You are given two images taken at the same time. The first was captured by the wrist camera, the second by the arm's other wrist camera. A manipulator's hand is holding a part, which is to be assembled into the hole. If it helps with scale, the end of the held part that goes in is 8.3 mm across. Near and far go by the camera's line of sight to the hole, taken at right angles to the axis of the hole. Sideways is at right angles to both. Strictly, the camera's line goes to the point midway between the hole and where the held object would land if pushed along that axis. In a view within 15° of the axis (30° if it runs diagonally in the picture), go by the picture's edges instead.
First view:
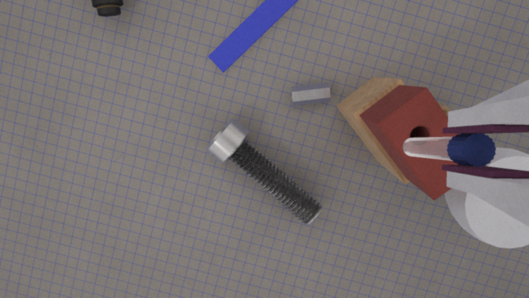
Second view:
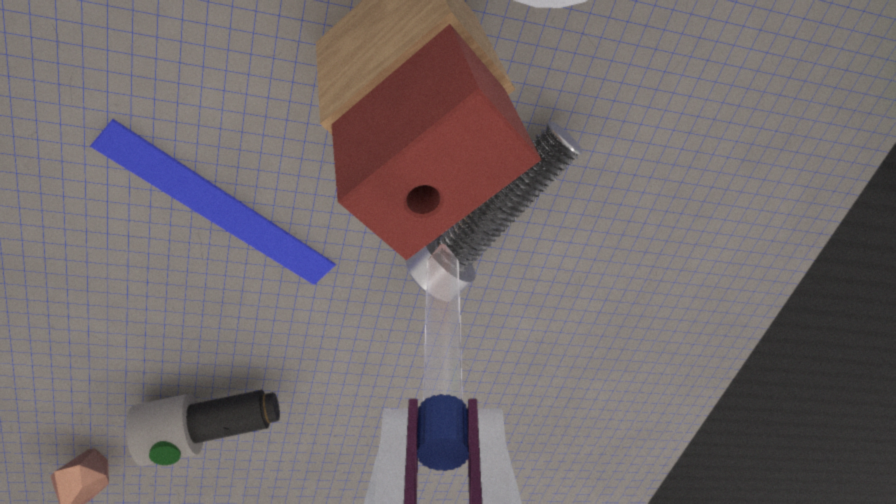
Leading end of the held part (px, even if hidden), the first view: [406, 146]
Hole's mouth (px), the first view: [420, 136]
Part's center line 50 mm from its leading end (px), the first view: [453, 148]
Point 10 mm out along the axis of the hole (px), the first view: [427, 139]
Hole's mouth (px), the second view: [423, 201]
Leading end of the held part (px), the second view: [442, 247]
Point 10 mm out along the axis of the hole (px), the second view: [429, 222]
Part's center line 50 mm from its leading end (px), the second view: [442, 387]
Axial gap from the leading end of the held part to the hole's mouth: 9.2 mm
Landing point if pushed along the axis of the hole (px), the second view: [437, 227]
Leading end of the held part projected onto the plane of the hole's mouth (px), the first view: [400, 143]
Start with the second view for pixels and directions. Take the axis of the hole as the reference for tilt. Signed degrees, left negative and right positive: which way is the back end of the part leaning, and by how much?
-9°
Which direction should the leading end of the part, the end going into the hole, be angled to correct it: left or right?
left
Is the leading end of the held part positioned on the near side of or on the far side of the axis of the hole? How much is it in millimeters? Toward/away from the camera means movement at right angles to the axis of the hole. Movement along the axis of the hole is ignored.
Far side, 9.7 mm
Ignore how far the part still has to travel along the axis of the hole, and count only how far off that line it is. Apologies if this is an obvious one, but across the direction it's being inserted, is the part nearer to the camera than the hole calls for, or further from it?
further
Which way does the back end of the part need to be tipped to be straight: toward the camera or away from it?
The back end needs to be tipped away from the camera.
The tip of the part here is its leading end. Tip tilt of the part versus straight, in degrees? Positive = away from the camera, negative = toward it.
+2°
